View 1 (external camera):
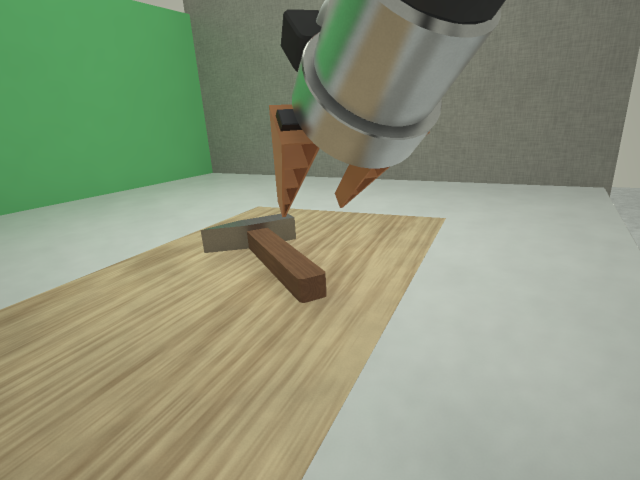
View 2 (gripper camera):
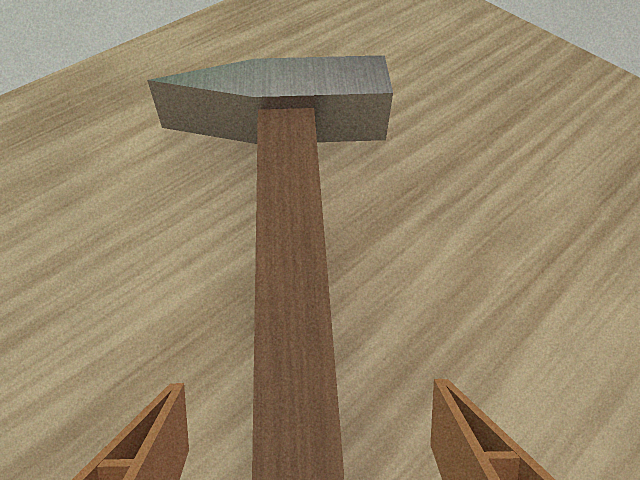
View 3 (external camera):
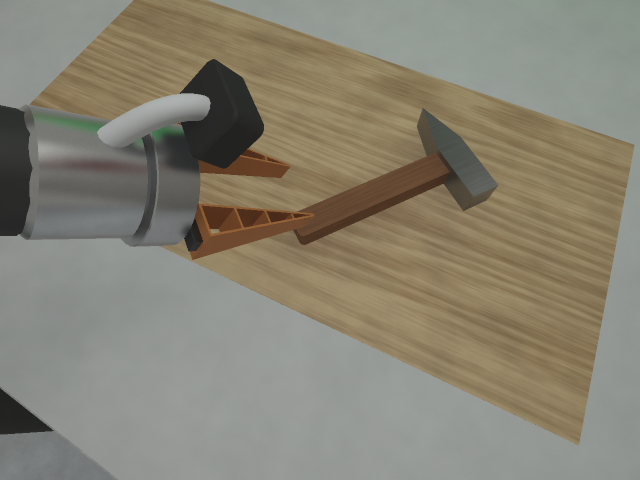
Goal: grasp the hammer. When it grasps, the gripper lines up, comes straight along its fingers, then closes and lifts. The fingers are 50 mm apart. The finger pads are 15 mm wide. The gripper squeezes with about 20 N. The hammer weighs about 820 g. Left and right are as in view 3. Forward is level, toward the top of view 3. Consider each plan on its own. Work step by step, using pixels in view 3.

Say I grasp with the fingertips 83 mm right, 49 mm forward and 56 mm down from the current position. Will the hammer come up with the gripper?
Open fingertips: (369, 163) and (391, 200)
Their height above the table: 33 mm
Way in: clear.
Between the pads: nothing. They close 4 mm to the side of it.
Answer: No.

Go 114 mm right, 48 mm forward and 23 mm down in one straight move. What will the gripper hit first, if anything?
Path of the gripper's tip: (296, 195) to (416, 164)
Height above the table: 89 mm to 65 mm
Nothing is in the way.
Answer: Nothing
